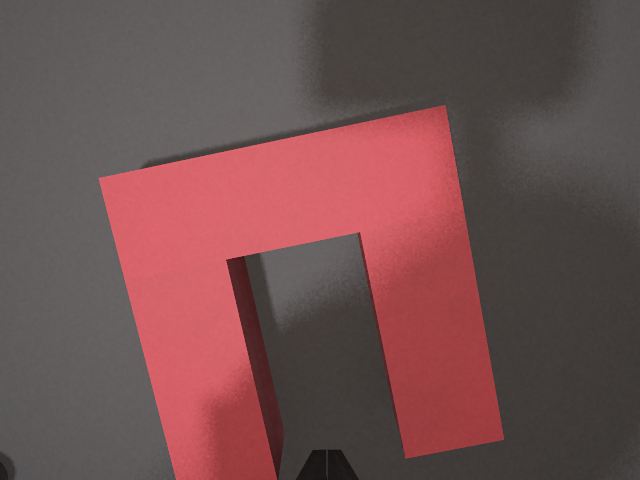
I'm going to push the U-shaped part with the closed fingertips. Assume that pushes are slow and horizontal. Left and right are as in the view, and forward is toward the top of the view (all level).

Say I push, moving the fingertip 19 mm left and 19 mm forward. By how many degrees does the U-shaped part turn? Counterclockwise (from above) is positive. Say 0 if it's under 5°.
-13

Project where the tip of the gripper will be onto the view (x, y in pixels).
(245, 392)

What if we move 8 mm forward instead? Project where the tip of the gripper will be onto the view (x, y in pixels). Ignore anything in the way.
(327, 438)
